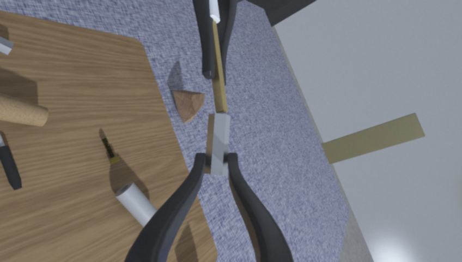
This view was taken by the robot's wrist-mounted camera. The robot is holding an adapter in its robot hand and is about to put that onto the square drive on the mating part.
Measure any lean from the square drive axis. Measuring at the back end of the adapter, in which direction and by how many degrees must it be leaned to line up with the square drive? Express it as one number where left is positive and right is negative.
-11°
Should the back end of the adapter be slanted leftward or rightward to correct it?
It should be slanted rightward.
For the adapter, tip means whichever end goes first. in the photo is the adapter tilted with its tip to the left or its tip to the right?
right
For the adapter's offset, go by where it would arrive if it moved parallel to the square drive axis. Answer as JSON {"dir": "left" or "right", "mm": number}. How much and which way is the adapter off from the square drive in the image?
{"dir": "left", "mm": 2}
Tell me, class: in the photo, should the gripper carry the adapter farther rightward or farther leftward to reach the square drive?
It should carry it farther rightward.
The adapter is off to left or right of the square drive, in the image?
Left
